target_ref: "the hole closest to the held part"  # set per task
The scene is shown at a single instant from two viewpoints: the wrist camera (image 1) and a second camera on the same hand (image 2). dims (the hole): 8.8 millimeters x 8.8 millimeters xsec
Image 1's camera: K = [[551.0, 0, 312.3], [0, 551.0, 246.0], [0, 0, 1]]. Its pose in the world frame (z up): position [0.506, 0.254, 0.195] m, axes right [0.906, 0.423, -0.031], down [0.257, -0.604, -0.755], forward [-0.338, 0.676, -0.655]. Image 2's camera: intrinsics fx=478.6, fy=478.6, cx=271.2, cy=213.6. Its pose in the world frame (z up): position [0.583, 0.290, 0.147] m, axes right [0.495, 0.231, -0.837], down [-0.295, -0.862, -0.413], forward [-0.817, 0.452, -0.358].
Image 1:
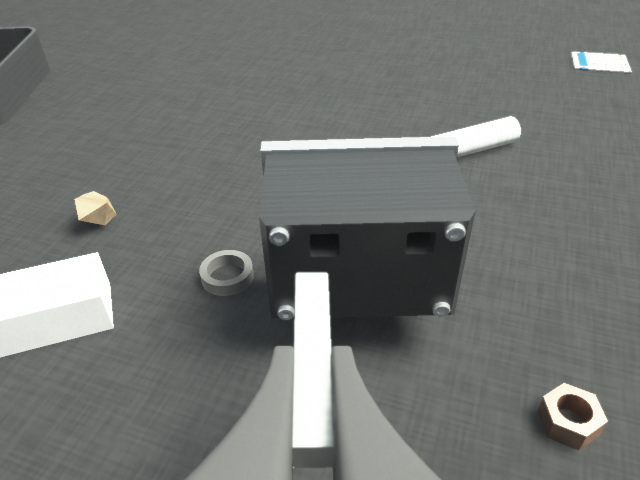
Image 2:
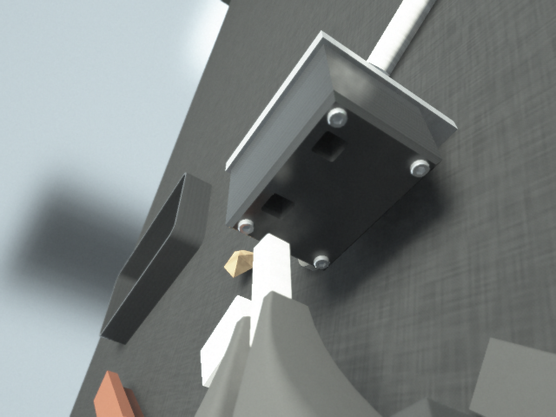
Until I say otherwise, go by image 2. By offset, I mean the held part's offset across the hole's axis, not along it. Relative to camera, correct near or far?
Near
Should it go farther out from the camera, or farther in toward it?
Farther in toward the camera, 3.1 mm.
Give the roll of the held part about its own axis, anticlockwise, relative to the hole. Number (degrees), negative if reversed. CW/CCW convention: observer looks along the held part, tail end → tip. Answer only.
-2
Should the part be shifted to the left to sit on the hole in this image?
No
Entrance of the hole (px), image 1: (324, 245)
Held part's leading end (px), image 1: (311, 284)
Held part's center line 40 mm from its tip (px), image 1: (312, 414)
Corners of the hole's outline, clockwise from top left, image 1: (308, 234), (339, 233), (339, 256), (310, 256)
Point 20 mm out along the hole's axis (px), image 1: (325, 294)
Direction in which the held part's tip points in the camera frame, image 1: [-0.01, -0.65, 0.76]
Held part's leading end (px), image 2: (271, 247)
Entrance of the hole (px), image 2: (277, 206)
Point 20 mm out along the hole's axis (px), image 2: (278, 249)
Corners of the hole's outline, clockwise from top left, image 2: (274, 192), (296, 203), (281, 220), (259, 209)
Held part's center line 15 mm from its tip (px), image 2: (271, 283)
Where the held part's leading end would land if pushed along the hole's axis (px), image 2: (271, 213)
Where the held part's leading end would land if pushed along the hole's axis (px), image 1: (311, 245)
